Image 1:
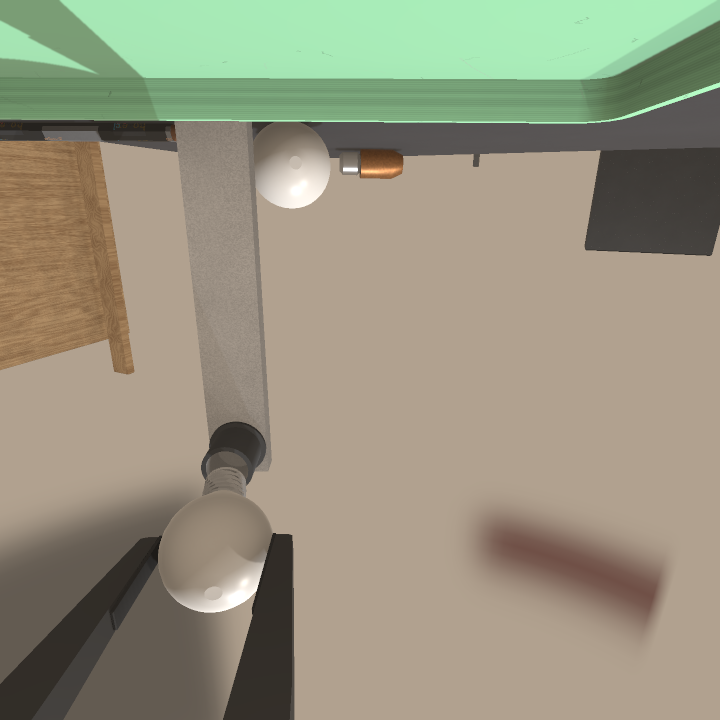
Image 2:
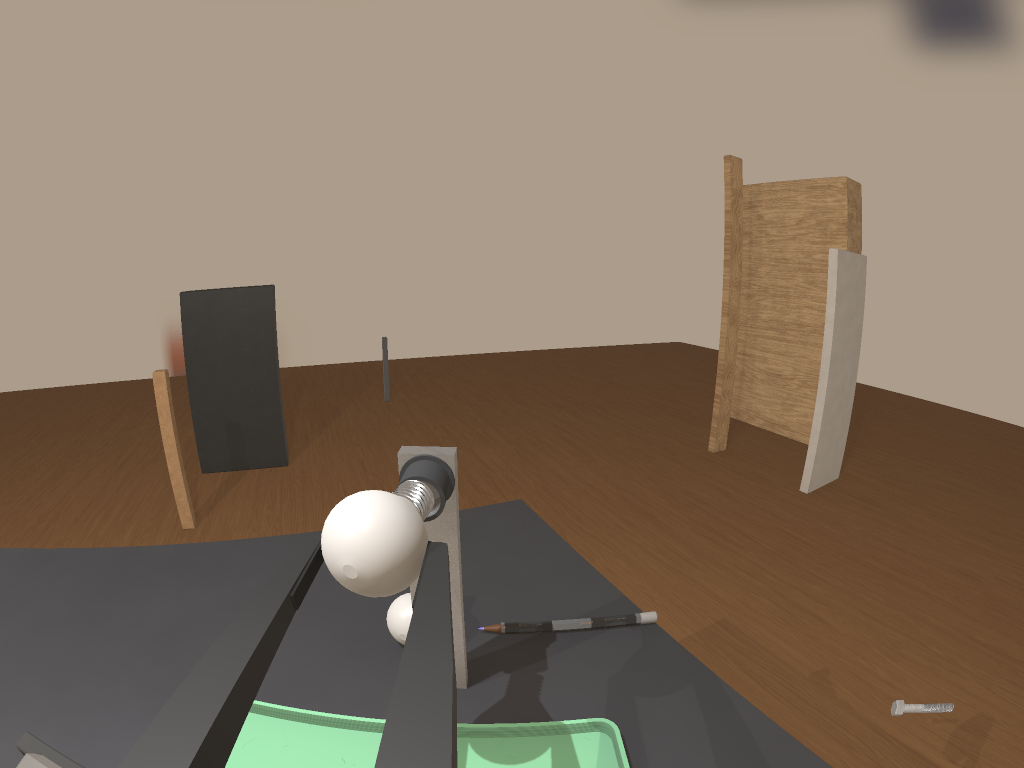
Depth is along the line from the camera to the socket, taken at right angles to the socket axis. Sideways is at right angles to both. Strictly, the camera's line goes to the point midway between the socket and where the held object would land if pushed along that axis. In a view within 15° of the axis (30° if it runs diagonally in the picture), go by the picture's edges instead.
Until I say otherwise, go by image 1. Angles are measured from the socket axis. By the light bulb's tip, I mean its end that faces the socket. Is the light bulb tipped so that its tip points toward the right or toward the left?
Its tip points toward the left.

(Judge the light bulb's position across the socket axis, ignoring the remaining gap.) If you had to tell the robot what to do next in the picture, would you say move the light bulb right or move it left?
I'd say move it left.

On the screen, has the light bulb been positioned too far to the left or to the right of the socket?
It has been positioned too far to the right.

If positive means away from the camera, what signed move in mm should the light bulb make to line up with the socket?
-2.8 mm
